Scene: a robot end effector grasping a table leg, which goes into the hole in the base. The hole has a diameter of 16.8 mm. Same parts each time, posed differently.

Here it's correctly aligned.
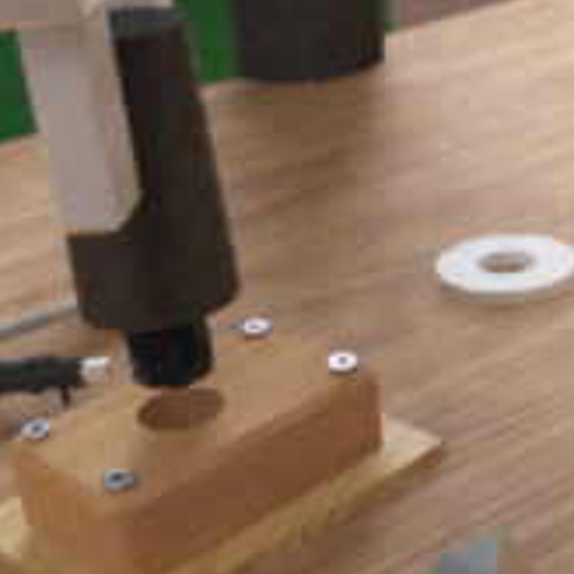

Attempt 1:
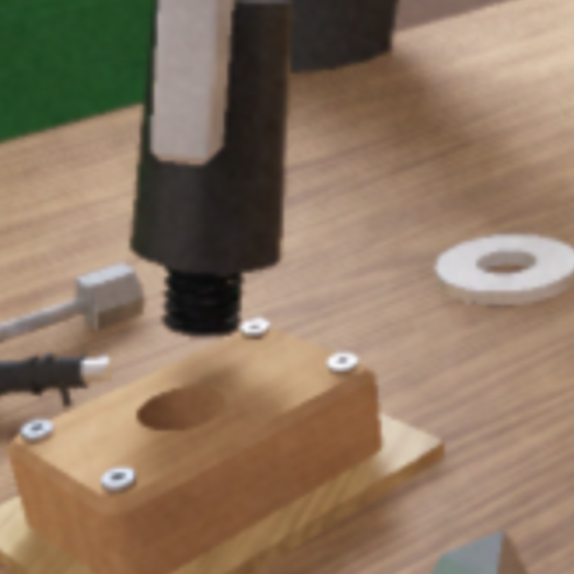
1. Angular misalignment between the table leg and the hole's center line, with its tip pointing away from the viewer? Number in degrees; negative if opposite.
-4

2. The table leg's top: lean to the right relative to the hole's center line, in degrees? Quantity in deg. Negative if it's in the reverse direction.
13

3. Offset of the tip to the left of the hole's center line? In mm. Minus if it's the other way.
-7

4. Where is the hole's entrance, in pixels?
(180, 408)

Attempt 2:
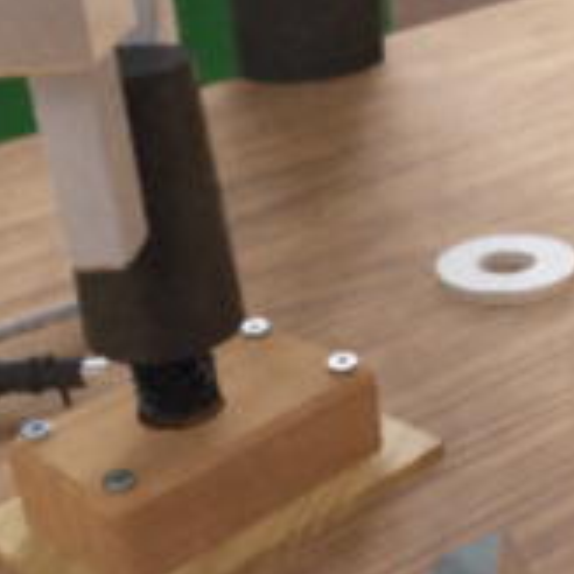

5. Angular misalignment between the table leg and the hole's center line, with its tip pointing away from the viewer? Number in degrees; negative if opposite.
0

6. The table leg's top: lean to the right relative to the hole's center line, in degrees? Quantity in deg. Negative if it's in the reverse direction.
0

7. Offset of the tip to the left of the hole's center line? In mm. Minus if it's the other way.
0

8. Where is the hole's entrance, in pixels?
(180, 408)

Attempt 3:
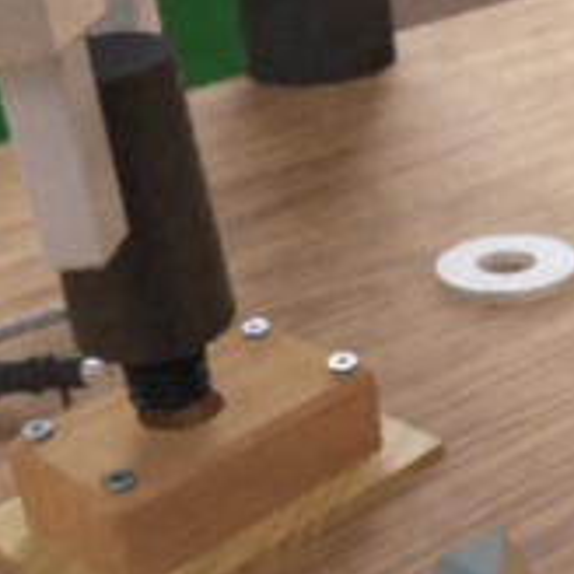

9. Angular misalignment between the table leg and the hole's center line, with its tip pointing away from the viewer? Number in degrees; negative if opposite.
5

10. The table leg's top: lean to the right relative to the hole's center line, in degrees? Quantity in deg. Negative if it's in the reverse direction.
-2

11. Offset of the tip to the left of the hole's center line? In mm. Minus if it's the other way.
1

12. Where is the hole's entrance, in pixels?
(180, 408)

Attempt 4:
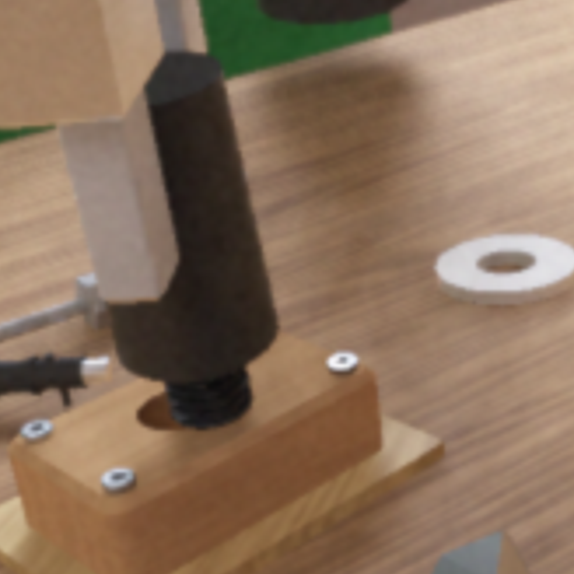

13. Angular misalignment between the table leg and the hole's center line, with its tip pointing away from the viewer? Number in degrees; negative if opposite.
6

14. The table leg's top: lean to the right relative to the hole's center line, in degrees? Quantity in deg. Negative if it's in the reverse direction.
-2

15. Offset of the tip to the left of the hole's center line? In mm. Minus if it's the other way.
-6

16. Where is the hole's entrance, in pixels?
(180, 408)

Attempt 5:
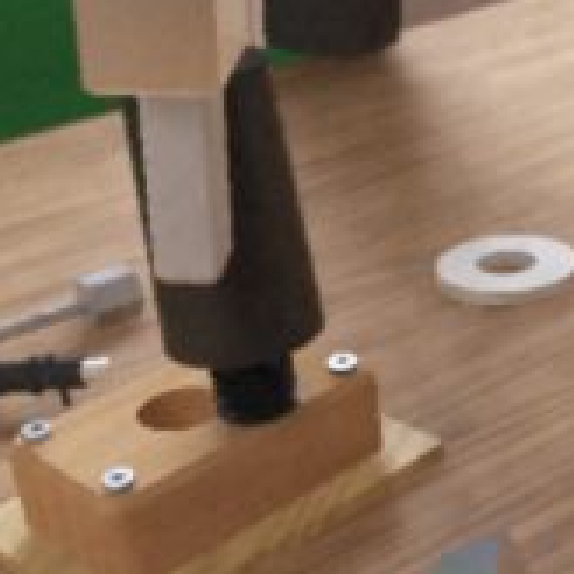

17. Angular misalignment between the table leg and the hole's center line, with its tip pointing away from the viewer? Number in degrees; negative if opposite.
-1

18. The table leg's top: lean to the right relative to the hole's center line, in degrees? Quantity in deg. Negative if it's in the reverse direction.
-2

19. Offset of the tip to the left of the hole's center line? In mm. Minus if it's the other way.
-14

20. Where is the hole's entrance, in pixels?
(180, 408)
